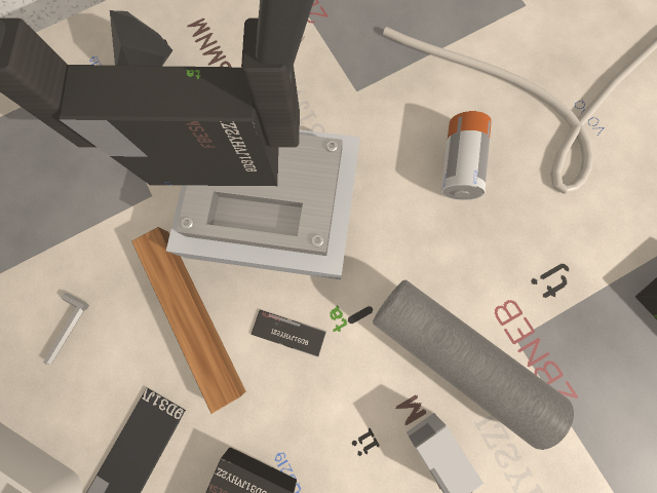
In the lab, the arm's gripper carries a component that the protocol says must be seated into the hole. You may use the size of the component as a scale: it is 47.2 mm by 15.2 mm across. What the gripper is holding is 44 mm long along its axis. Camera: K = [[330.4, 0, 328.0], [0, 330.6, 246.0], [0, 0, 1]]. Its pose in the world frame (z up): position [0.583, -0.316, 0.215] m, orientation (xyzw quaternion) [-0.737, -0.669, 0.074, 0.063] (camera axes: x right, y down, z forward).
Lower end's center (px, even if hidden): (215, 167)
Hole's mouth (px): (254, 213)
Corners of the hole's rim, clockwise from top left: (213, 191), (302, 203), (297, 236), (206, 224)
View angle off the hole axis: 22°
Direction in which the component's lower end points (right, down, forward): [-0.02, 0.19, 0.98]
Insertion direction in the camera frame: [0.02, 0.19, 0.98]
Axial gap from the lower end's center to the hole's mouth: 60.4 mm
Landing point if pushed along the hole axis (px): (254, 213)
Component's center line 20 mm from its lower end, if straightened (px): (193, 140)
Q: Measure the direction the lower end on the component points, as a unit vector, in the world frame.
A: [-0.01, -0.04, -1.00]
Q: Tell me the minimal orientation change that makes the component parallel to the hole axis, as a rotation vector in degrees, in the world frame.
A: [3, -1, 0]
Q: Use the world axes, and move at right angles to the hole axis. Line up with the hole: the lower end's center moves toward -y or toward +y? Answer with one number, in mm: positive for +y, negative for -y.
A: 0.1
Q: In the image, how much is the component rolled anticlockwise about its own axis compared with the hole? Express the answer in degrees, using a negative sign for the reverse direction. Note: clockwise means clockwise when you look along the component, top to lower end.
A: 8
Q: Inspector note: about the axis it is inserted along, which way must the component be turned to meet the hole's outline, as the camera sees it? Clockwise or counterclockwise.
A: clockwise
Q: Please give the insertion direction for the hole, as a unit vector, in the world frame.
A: [0.00, 0.00, -1.00]
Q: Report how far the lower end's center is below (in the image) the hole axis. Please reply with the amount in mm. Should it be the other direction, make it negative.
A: 0.0
